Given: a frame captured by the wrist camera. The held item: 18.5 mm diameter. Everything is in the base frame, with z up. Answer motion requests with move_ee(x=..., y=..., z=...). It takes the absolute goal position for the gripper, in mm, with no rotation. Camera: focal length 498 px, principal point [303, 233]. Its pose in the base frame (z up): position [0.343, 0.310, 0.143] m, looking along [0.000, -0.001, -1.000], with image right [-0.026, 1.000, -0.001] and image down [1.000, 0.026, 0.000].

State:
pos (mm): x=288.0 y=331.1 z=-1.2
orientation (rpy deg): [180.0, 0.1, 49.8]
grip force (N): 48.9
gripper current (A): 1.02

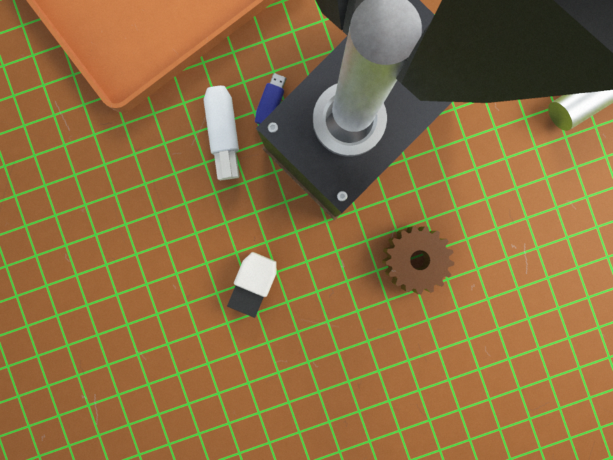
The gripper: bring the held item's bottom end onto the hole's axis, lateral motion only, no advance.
move_ee(x=288.9, y=330.4, z=-1.2)
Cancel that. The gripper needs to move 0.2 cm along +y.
move_ee(x=288.0, y=333.1, z=-1.2)
